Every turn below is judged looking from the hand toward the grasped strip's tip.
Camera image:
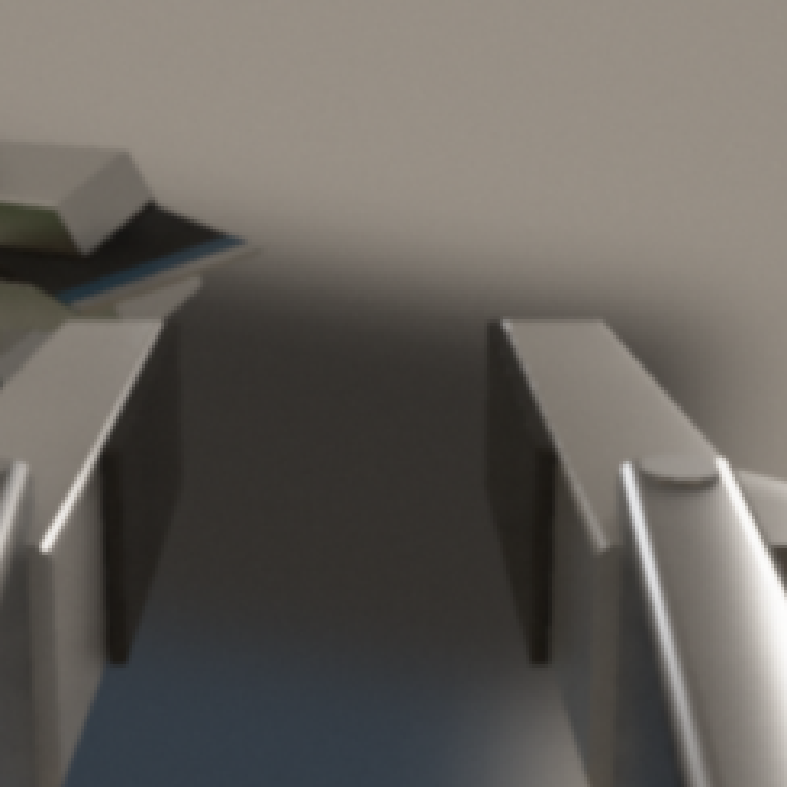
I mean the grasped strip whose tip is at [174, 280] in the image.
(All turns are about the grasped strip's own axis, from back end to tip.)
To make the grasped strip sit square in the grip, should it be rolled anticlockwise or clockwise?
Clockwise

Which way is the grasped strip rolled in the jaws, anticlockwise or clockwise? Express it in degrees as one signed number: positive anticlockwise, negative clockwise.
17
